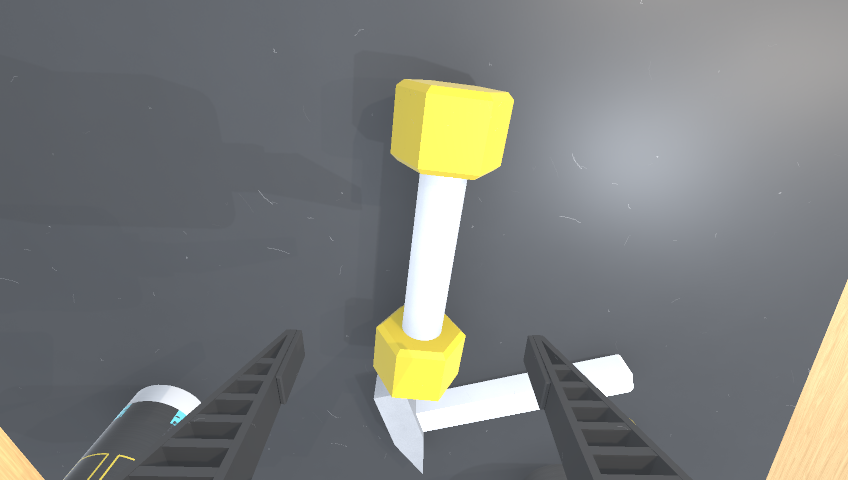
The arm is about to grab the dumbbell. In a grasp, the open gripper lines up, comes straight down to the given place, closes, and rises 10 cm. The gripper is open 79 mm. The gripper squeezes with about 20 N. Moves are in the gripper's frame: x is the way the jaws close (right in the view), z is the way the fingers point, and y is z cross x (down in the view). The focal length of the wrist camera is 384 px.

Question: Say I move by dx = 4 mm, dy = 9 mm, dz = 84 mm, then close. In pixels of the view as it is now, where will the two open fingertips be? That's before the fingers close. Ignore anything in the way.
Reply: (354, 255) and (493, 259)

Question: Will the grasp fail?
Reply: No
